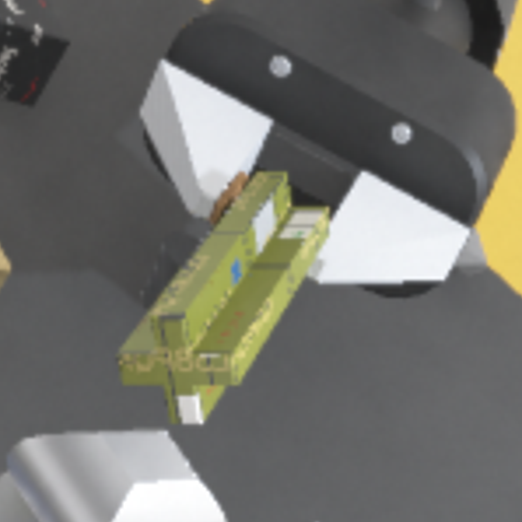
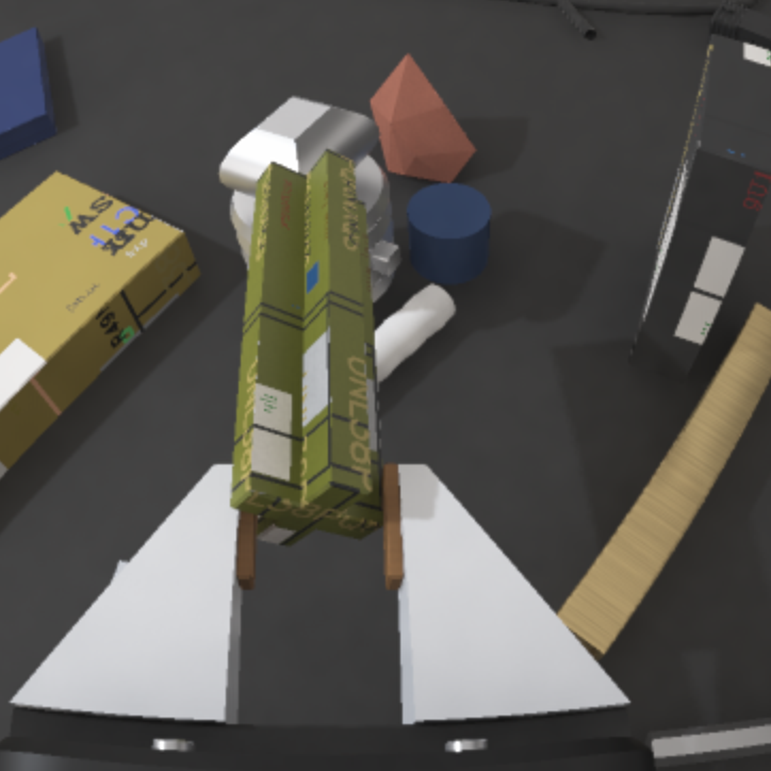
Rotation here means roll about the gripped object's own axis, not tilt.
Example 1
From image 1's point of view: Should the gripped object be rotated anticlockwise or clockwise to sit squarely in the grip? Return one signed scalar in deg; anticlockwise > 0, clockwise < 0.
-31

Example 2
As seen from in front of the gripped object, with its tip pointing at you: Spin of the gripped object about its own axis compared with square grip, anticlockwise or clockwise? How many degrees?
anticlockwise, 31 degrees

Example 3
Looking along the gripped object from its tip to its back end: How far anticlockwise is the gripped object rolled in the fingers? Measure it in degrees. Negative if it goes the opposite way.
+31

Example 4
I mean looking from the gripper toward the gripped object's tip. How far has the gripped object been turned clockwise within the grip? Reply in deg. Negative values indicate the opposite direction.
+31
